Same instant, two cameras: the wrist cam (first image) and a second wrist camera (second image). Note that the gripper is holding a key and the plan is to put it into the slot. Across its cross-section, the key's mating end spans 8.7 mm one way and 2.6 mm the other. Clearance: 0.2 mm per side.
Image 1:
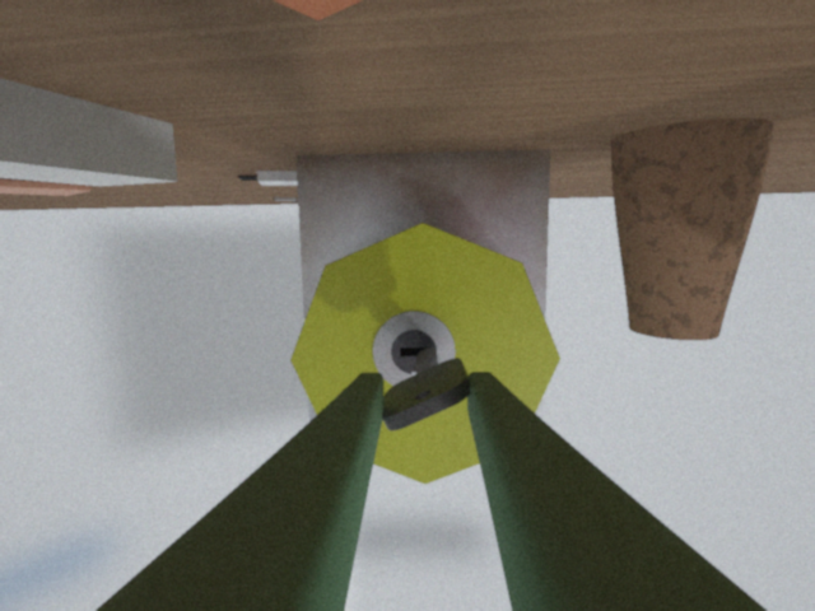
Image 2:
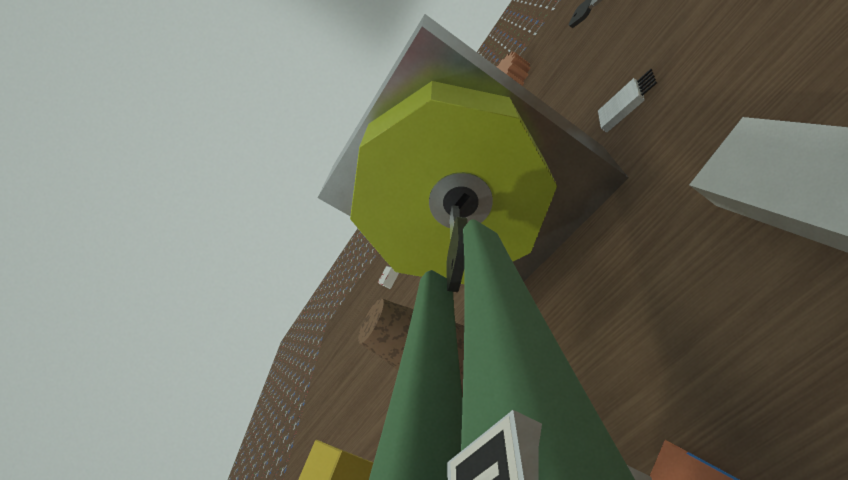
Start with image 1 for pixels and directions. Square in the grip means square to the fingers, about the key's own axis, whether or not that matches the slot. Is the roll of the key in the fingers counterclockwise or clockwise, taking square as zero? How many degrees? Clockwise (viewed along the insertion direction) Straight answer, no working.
Counterclockwise, 25°

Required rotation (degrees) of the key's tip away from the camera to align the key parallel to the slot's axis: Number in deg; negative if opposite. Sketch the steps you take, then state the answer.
Tip at x=425, y=353
30 mm back along its center line: x=425, y=386
If it were straight, that would be at x=425, y=386
The difference has a component of 0.0 px farther from the camera
At about 3.79 px/mm, that's 0.0 / 3.79 = 0.0 mm
Its tail end leans asin(0.0 / 30) = 0° that way
So: 0

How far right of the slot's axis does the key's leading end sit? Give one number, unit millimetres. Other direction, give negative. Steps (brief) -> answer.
Tip at x=425, y=353, slot at x=414, y=352
Gap along the axis ≈ 0.2 mm
Pushed straight in, it lands at x=425, y=353
Its miss has a component of 11.4 px right
Scale that way ≈ 3.14 px/mm
Offset = 11.4 / 3.14 = 3.6 mm
So: 3.6

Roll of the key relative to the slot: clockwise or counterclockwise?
Counterclockwise

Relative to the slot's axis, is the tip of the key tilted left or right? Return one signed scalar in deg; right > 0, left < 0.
0

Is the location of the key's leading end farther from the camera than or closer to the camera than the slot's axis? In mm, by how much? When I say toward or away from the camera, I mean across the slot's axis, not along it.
Farther, 0.4 mm

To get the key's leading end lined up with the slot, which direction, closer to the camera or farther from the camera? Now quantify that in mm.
Closer, 0.4 mm
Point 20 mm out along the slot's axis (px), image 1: x=412, y=372
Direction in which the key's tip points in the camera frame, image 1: [0.03, -0.15, 0.99]
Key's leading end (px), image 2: x=454, y=208
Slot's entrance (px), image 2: x=460, y=202
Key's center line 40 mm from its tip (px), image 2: x=457, y=264
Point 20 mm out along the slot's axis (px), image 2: x=462, y=227
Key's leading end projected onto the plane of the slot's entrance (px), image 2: x=454, y=208
